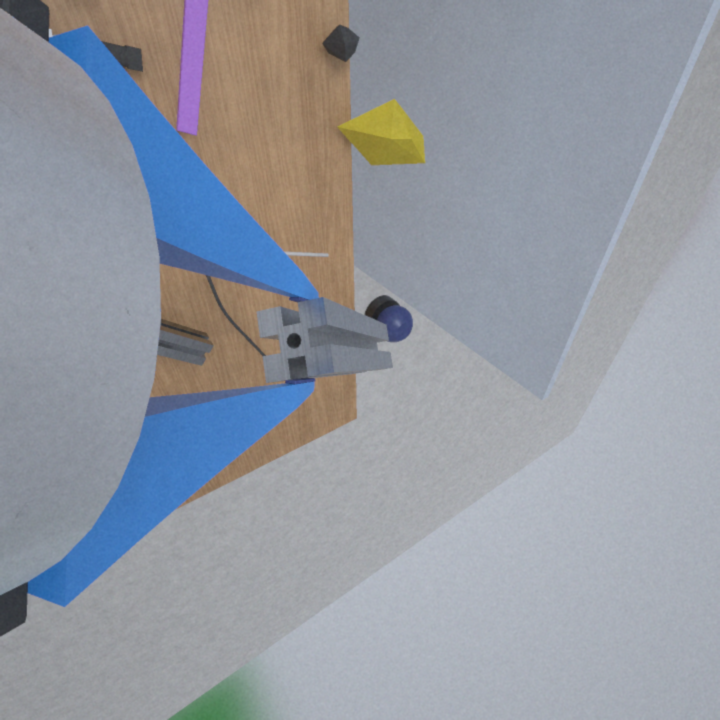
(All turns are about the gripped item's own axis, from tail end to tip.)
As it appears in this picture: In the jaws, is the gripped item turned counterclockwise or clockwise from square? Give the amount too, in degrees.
Counterclockwise, 12°

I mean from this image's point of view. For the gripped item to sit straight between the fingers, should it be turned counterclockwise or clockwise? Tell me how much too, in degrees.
Clockwise, 12°

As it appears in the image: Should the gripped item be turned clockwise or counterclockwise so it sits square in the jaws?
Clockwise

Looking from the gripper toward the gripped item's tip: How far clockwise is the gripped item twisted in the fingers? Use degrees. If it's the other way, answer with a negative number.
-12
